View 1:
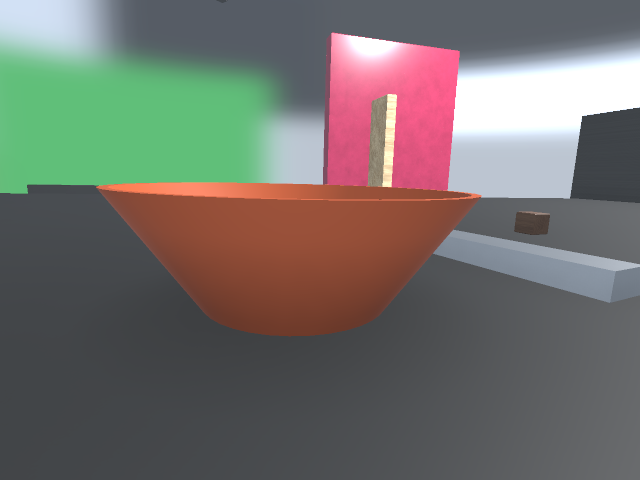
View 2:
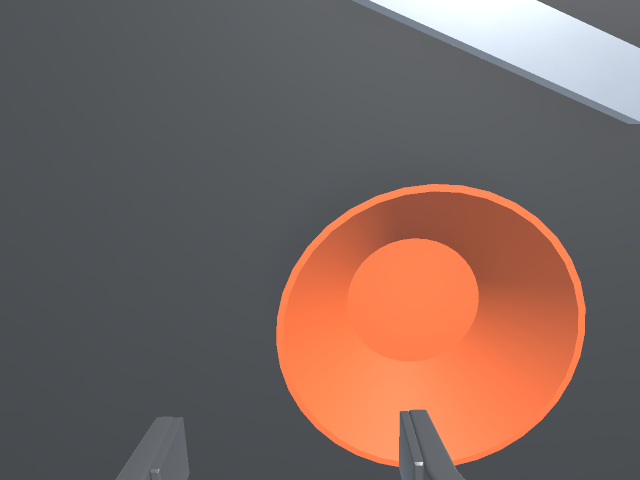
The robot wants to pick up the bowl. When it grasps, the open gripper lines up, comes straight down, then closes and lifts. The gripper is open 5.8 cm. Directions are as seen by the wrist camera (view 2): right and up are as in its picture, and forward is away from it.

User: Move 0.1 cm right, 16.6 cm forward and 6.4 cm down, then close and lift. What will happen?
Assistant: A finger hits the bowl on the way in.

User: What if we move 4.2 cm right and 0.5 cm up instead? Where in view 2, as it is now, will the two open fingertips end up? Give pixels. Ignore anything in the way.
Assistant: (340, 427) and (552, 421)

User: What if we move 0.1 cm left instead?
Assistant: (184, 444) and (396, 438)

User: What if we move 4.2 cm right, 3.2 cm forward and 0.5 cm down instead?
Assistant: (335, 420) and (506, 415)

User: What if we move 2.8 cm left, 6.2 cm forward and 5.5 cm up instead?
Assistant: (159, 244) and (304, 239)

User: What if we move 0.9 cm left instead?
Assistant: (153, 445) and (365, 439)

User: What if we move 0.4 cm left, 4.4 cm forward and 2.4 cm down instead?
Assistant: (208, 461) and (368, 456)
